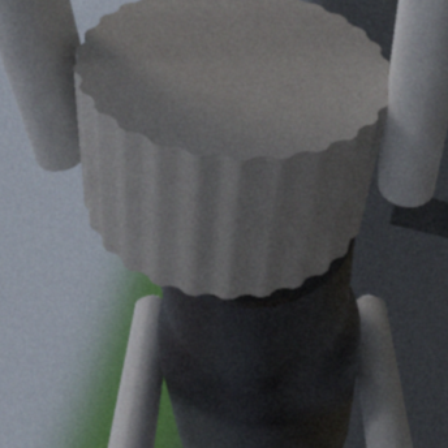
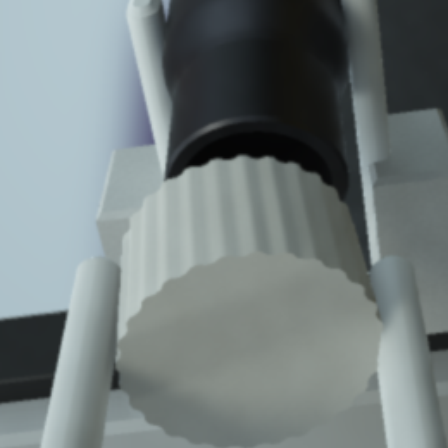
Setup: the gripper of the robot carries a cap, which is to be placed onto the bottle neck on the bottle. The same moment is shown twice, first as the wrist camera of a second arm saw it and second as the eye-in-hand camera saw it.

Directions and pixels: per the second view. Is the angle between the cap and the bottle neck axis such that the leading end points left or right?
Left

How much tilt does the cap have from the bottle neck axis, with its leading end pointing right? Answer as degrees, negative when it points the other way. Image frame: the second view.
-5.5

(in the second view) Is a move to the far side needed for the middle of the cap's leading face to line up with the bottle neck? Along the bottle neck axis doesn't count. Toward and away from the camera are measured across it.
No

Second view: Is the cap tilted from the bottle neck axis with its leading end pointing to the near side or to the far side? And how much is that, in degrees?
8.2 degrees to the far side

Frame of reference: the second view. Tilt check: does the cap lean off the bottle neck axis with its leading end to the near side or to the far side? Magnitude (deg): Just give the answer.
8.2 degrees to the far side
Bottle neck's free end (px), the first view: (252, 212)
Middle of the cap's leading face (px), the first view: (226, 185)
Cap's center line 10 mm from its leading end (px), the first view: (232, 110)
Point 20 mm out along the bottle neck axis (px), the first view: (245, 84)
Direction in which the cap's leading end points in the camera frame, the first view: [-0.09, 0.82, 0.56]
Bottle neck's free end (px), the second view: (256, 187)
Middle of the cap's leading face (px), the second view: (239, 252)
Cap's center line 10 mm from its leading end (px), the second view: (247, 312)
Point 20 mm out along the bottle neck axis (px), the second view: (257, 320)
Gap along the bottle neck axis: 8.0 mm
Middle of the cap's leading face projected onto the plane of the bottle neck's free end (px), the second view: (240, 203)
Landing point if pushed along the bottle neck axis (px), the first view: (230, 231)
